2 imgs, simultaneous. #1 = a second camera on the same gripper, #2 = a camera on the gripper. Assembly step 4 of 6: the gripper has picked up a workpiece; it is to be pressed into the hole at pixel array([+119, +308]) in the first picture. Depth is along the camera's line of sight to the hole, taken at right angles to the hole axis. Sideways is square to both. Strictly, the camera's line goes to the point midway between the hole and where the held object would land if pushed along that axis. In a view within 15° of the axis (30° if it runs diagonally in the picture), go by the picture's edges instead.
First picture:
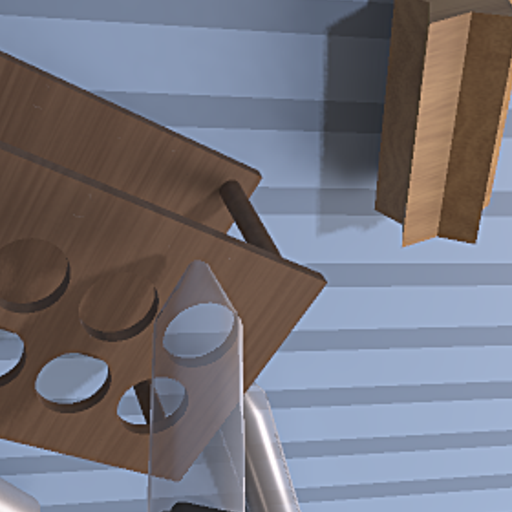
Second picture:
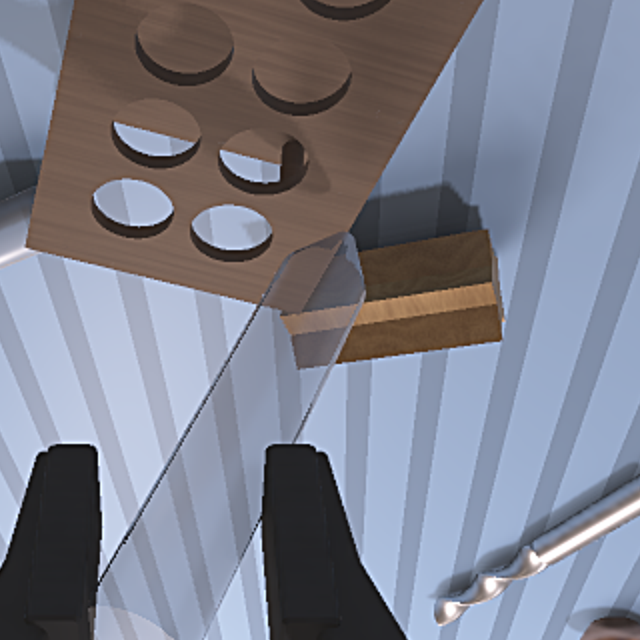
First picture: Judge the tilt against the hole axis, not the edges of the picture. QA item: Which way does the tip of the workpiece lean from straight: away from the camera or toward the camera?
The tip leans 7° toward the camera.

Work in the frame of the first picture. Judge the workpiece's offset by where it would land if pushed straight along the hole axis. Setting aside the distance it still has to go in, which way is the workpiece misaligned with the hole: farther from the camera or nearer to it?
Nearer

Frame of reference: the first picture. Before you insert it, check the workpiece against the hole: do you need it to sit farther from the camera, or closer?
Farther

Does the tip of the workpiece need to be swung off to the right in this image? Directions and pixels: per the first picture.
No.

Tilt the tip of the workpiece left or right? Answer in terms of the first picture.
Left

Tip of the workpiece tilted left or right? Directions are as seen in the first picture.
Right

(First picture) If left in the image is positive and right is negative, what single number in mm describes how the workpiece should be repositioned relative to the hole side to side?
+16 mm
